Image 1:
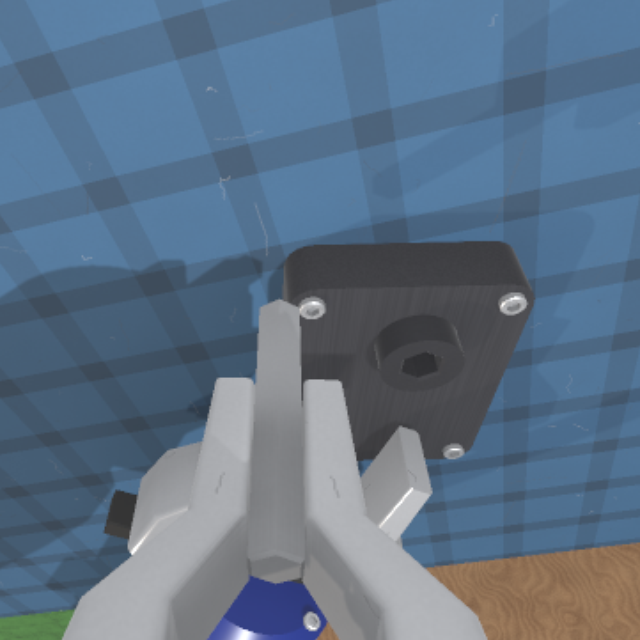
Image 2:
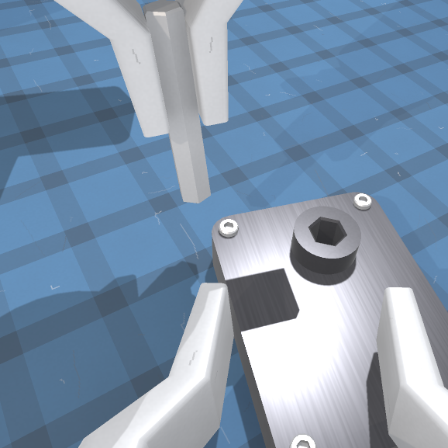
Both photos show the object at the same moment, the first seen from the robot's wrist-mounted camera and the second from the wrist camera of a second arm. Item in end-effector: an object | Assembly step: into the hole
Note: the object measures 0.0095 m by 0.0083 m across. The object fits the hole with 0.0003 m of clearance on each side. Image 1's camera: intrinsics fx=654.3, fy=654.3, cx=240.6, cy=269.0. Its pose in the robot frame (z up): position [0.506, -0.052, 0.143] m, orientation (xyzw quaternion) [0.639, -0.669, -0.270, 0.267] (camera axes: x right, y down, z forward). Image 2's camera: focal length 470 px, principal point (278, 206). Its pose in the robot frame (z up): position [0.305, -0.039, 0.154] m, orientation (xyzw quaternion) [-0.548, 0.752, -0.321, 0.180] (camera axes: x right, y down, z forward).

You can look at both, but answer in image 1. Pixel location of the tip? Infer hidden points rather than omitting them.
(279, 314)

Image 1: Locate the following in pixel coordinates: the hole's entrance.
(422, 367)

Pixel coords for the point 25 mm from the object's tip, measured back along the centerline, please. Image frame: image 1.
(278, 407)

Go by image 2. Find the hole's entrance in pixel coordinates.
(327, 231)

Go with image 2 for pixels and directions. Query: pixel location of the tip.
(195, 194)

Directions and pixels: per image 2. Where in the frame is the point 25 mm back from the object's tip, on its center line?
(183, 122)

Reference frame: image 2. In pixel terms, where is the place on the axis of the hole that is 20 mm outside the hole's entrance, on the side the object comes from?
(339, 181)

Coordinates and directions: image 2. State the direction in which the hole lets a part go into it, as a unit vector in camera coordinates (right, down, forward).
[-0.08, 0.68, 0.73]

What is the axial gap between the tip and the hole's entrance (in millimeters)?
2

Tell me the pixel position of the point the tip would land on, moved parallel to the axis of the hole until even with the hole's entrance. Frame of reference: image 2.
(196, 198)

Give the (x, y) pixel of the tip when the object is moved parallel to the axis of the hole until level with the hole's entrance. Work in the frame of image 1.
(279, 308)

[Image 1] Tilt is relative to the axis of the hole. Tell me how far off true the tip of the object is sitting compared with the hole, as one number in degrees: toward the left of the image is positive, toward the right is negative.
-2°

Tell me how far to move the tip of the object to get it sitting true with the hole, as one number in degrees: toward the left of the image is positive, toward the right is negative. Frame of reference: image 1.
2°

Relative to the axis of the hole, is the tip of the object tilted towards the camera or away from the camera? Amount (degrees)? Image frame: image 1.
7 degrees away

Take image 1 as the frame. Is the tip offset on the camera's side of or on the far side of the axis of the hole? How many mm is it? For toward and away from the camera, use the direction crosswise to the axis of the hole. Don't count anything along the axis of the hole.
28 mm to the camera's side

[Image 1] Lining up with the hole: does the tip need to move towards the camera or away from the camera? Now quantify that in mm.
28 mm away

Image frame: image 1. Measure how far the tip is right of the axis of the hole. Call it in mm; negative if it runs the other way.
-29

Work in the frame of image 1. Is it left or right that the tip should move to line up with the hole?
Right

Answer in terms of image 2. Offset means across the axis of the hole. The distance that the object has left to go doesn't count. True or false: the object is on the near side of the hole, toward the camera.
False

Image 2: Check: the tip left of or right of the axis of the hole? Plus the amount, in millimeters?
40 mm left

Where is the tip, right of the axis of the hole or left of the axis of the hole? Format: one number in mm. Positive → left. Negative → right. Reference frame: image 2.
+40
